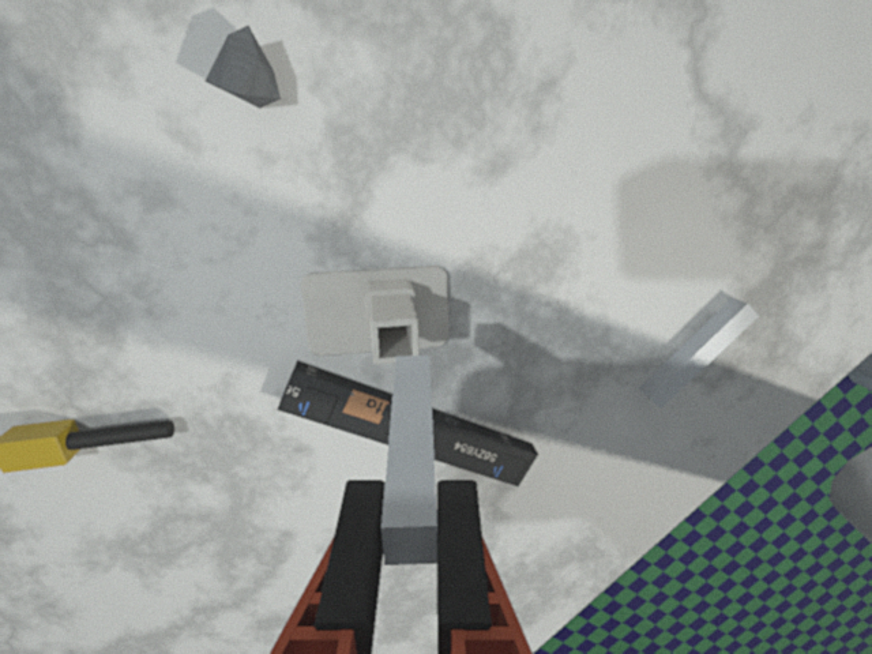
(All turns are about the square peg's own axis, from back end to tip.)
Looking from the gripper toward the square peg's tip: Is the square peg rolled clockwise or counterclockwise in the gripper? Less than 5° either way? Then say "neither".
neither

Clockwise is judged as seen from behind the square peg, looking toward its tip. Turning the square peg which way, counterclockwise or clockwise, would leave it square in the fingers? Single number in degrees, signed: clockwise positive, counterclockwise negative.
1
